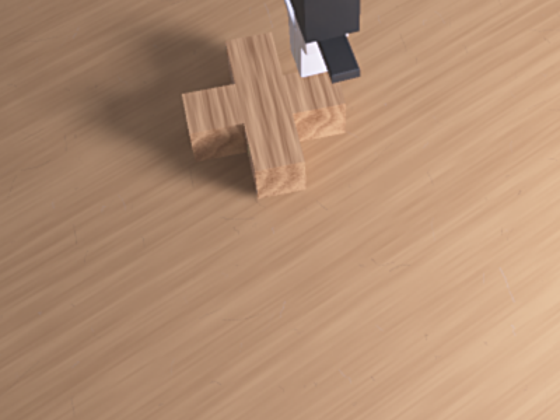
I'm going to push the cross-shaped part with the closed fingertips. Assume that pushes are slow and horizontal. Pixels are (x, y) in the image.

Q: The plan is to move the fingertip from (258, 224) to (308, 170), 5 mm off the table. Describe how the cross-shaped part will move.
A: It slides, and turns counterclockwise by about 25° (seen from above).
